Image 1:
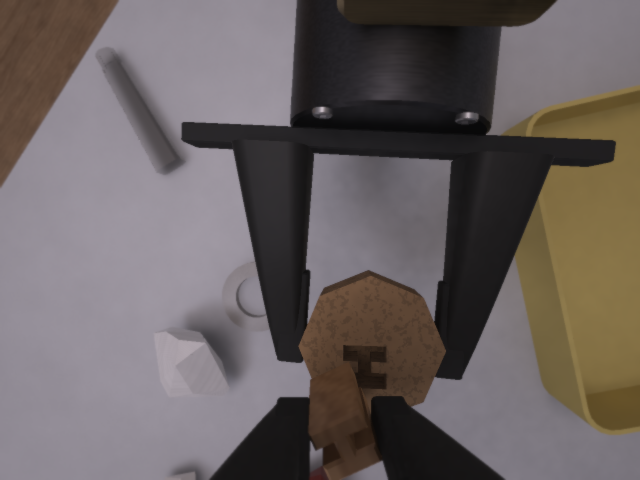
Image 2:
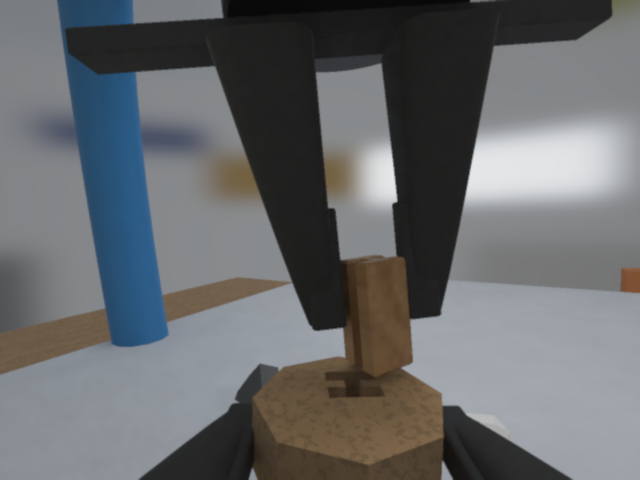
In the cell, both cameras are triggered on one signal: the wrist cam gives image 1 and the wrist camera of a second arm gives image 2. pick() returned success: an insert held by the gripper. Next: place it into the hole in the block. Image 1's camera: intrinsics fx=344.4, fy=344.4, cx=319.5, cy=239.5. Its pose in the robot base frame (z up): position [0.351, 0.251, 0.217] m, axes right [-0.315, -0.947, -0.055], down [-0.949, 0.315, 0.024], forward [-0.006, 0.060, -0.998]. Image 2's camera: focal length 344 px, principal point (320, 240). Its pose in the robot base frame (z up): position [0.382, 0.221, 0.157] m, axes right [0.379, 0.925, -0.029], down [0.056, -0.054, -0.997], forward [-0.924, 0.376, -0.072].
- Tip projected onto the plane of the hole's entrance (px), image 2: (378, 371)
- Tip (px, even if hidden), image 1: (338, 388)

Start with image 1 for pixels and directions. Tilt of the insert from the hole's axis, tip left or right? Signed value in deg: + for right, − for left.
-6
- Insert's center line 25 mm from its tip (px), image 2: (371, 266)

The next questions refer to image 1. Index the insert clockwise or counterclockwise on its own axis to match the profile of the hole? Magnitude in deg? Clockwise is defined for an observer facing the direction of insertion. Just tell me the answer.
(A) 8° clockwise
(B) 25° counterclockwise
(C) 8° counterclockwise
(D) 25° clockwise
D

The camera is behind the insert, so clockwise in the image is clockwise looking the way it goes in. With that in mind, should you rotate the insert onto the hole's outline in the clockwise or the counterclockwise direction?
Rotate it in the clockwise direction.
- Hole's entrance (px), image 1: (364, 367)
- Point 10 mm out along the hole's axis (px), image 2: (353, 342)

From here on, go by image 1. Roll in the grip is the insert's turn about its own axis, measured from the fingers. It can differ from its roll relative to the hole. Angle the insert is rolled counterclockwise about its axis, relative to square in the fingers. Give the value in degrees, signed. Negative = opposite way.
+25
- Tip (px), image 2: (378, 363)
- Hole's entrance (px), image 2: (352, 383)

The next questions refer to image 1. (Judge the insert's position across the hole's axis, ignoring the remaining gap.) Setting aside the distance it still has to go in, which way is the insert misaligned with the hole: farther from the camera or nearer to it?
Farther
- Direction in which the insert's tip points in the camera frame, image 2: [0.09, 0.99, 0.07]
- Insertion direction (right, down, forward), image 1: [0.10, -0.02, 1.00]
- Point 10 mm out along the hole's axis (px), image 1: (365, 382)
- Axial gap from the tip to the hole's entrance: 2.2 mm
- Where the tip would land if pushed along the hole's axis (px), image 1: (338, 385)
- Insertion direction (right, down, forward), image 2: [-0.01, 1.00, 0.08]
